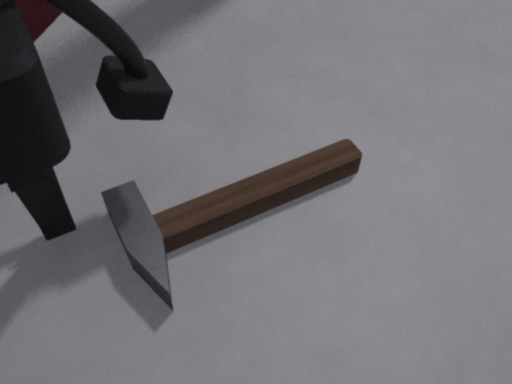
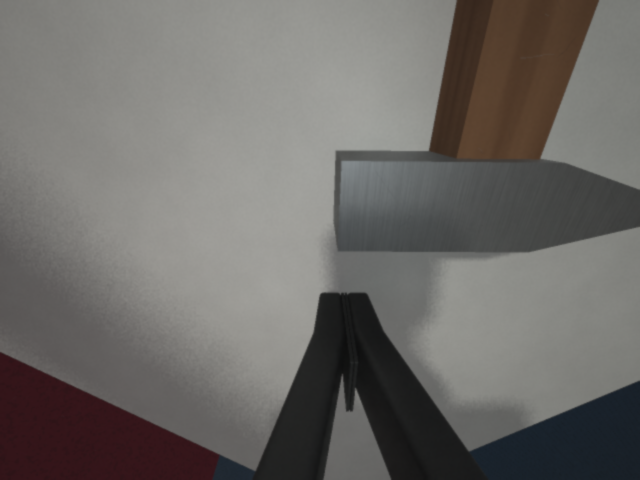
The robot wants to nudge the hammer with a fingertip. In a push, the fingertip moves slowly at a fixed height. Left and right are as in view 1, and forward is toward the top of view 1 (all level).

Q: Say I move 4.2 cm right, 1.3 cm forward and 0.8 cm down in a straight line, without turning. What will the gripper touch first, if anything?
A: The hammer
